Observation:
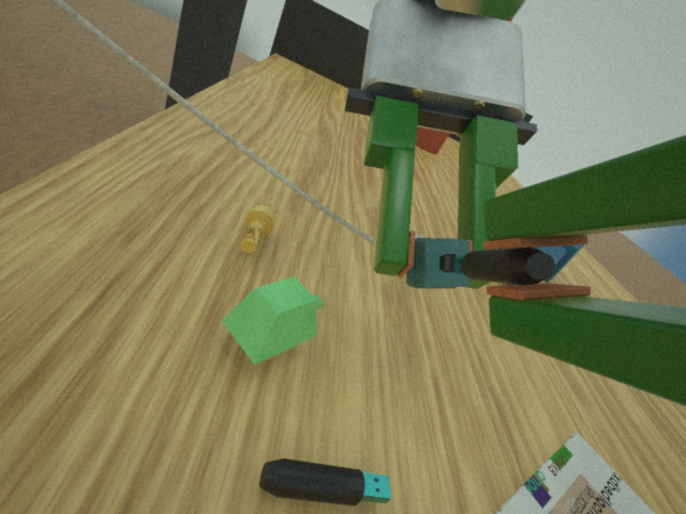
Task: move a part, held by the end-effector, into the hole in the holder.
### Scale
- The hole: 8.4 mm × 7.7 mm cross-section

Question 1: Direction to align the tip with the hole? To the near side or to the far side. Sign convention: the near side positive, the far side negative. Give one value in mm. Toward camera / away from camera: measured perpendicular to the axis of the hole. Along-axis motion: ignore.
1.1
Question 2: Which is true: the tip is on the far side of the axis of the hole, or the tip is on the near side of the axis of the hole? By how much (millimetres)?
far side, 1.1 mm
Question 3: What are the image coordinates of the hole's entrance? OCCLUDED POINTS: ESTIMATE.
[447, 263]
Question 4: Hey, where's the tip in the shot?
[462, 265]
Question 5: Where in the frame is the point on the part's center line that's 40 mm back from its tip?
[522, 266]
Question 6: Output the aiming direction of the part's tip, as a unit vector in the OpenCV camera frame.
[-0.13, 0.01, 0.99]
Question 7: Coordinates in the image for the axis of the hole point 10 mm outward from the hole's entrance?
[457, 263]
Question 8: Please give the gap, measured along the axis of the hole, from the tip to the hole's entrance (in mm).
12.4 mm
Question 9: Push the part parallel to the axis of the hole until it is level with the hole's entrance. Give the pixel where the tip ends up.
[450, 264]
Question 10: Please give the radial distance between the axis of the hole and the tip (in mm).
1.3 mm
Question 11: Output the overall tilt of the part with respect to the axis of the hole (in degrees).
0°
